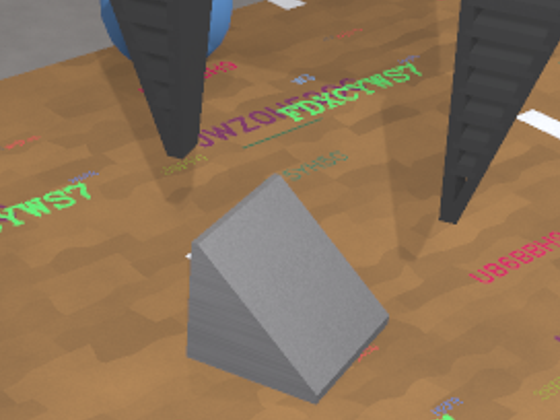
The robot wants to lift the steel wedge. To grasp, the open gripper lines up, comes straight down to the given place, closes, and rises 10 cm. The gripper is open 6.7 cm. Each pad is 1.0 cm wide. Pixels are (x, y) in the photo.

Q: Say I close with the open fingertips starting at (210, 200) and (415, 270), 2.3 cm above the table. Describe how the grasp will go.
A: It swings in the fingers, since they grip too far from its center of mass.
